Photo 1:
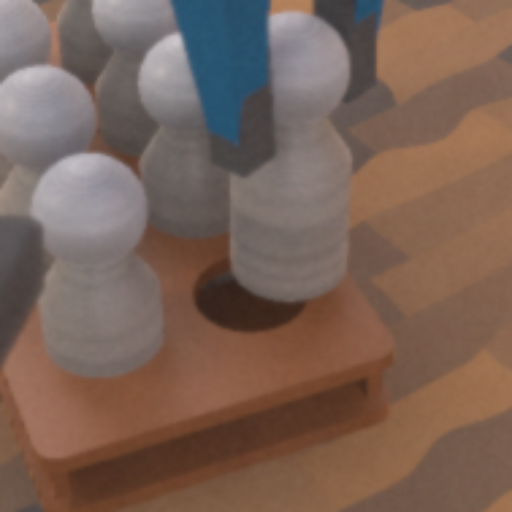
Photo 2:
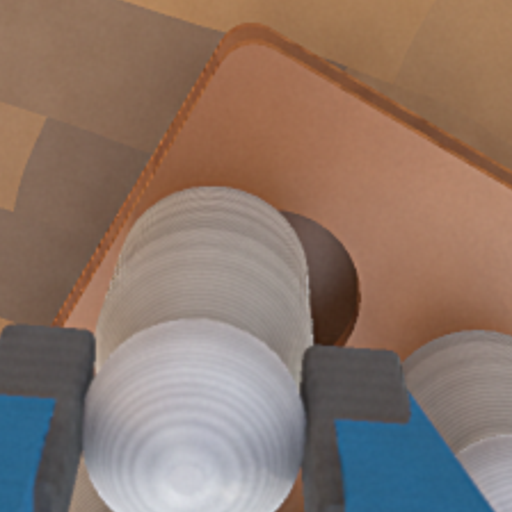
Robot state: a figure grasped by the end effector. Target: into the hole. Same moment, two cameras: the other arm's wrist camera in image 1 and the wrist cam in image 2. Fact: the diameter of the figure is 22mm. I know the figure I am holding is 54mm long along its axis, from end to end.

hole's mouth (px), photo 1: [250, 291]
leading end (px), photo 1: [288, 264]
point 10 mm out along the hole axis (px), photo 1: [249, 252]
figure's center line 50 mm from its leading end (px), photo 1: [292, 38]
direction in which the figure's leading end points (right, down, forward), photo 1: [-0.01, 0.78, 0.63]
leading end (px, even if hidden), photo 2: [212, 276]
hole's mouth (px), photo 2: [267, 298]
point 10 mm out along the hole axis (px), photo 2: [269, 327]
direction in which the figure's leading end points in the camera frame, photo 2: [0.10, -0.34, 0.94]
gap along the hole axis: 4 mm
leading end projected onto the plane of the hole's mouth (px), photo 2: [212, 265]
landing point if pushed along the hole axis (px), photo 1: [288, 281]
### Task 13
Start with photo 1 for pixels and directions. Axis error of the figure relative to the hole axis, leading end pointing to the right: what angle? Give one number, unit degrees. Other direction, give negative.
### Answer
-1
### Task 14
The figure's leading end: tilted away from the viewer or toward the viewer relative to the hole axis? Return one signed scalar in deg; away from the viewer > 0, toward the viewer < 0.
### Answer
-1
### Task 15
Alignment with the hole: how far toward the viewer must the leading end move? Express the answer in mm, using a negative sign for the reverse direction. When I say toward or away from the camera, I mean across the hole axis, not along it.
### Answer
+3
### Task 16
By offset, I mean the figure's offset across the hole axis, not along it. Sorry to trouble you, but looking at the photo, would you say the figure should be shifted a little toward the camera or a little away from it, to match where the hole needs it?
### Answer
toward
